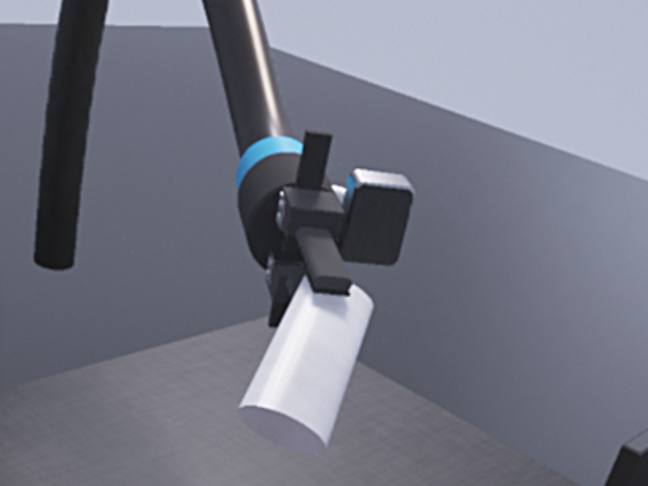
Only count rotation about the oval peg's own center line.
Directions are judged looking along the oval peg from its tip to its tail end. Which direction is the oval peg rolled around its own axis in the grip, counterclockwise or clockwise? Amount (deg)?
clockwise, 12°

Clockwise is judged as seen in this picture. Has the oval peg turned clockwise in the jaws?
yes

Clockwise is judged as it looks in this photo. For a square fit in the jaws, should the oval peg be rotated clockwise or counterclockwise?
counterclockwise

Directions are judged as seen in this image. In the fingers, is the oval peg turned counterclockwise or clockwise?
clockwise
